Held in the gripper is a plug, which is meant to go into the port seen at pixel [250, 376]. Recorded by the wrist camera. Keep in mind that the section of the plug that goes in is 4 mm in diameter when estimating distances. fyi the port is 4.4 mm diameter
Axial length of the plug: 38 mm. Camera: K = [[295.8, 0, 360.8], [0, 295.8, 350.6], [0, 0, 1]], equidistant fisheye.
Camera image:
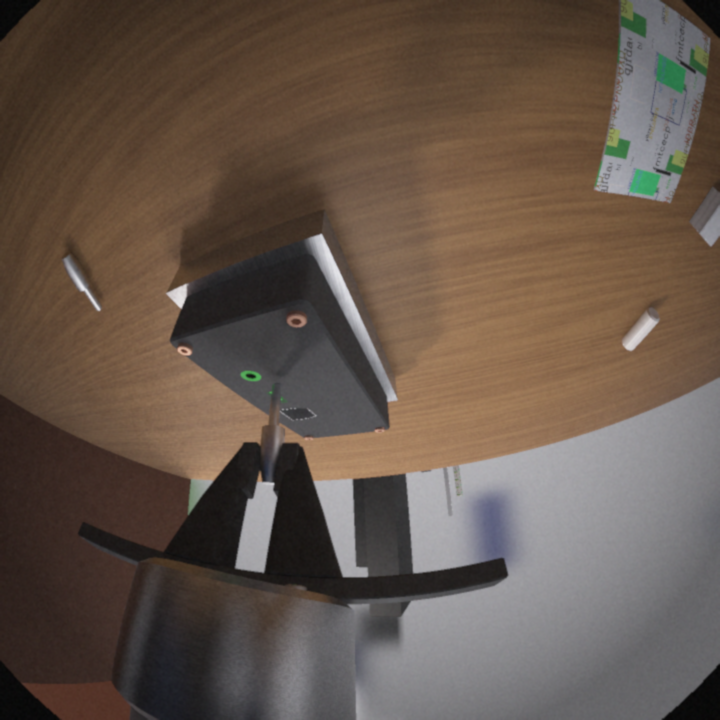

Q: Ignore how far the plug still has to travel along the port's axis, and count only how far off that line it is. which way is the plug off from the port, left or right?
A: right

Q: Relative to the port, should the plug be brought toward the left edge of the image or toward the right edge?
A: It should be brought toward the left edge.
